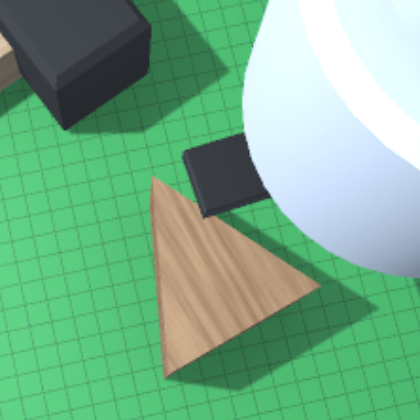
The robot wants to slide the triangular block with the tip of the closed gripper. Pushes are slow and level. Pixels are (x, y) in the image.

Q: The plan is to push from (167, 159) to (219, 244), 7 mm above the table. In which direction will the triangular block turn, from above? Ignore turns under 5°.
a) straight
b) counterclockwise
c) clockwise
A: a
